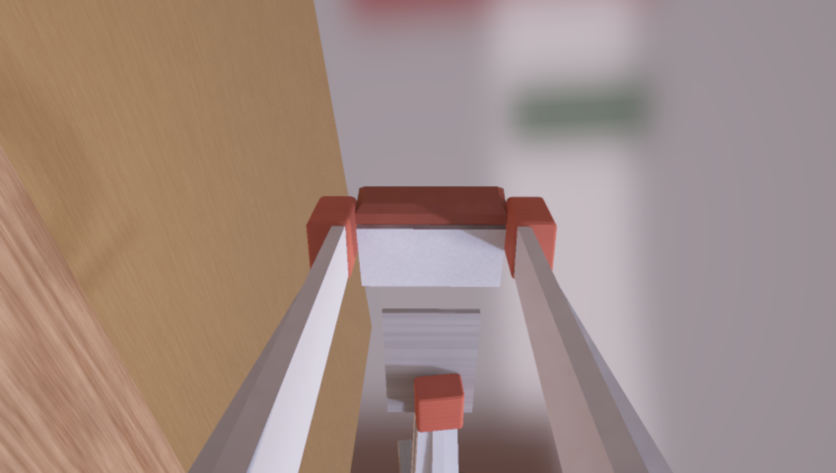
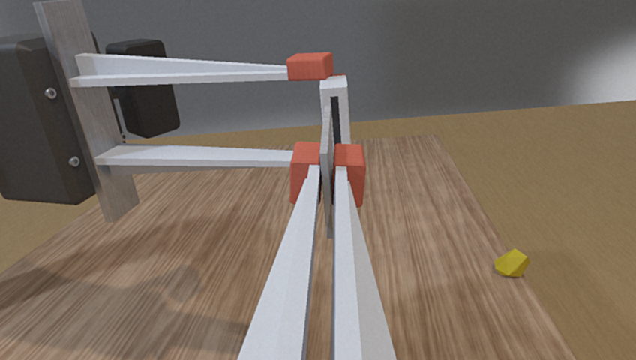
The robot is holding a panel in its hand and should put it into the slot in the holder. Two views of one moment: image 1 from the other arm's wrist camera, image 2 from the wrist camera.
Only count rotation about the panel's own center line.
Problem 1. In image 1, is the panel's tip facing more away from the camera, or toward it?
Toward
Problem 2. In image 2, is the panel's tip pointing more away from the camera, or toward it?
Away
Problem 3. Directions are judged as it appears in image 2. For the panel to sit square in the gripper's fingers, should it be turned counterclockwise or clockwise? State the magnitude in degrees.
Clockwise, 6 deg
